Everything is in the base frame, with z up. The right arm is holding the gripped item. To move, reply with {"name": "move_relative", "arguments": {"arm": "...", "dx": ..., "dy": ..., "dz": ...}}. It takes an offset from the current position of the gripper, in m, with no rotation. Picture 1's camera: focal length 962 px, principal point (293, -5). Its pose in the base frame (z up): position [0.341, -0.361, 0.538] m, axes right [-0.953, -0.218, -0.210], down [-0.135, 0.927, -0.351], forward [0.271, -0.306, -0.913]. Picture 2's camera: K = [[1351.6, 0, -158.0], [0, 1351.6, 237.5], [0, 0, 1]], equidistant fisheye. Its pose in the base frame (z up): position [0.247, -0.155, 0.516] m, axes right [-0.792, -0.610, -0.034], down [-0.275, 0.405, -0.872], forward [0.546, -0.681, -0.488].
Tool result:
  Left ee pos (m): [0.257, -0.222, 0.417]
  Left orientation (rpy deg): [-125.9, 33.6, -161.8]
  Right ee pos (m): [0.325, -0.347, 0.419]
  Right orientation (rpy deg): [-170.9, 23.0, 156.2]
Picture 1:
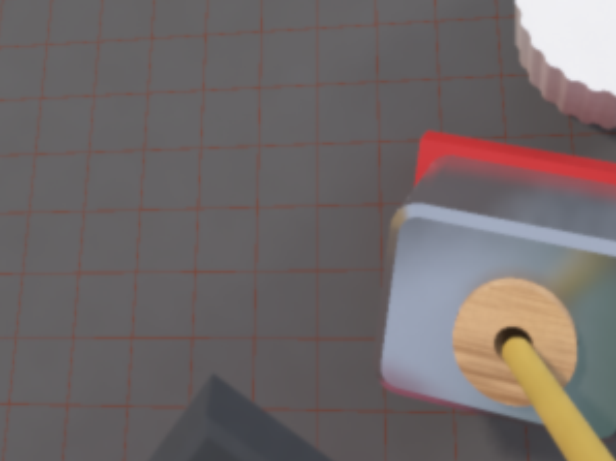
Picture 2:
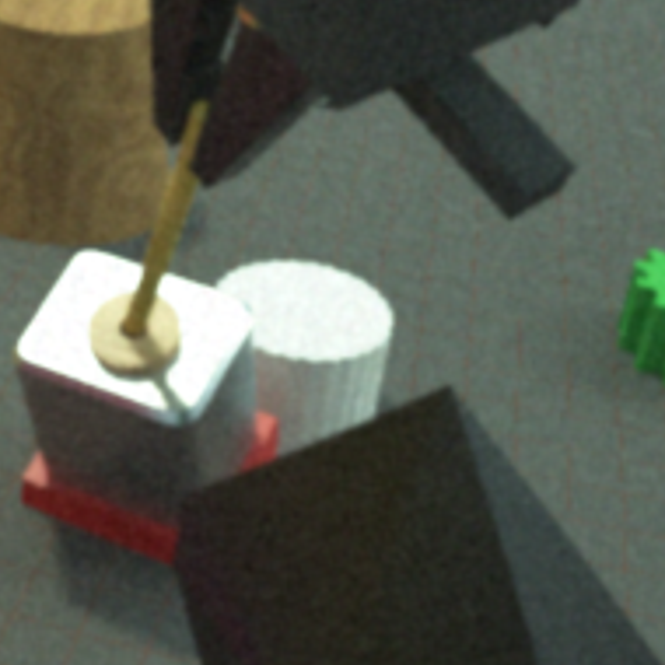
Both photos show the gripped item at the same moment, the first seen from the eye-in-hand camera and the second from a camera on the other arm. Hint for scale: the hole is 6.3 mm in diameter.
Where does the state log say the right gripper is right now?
[0.325, -0.347, 0.419]

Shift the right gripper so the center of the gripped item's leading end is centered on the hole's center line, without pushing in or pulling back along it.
{"name": "move_relative", "arguments": {"arm": "right", "dx": 0.001, "dy": 0.000, "dz": 0.000}}
